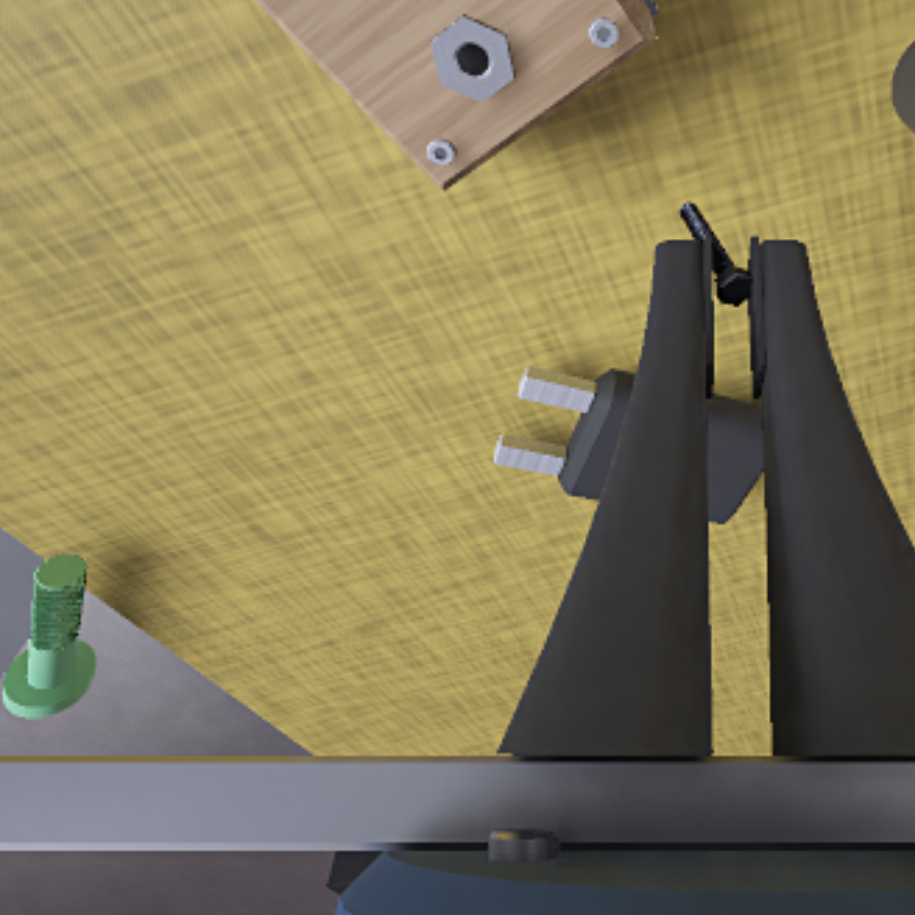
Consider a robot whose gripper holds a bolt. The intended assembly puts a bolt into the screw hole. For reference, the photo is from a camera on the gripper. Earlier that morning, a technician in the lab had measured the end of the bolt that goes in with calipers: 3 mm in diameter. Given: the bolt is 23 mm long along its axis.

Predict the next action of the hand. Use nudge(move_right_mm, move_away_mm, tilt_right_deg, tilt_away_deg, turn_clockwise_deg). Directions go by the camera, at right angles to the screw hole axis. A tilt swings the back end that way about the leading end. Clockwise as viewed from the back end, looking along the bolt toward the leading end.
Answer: nudge(-32.5, -16.9, -10, 1, 0)
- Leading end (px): (688, 210)
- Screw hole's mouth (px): (472, 60)
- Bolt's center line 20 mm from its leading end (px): (729, 278)
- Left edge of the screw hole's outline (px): (456, 59)
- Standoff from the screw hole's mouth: 8.2 mm
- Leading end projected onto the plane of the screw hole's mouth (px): (683, 187)
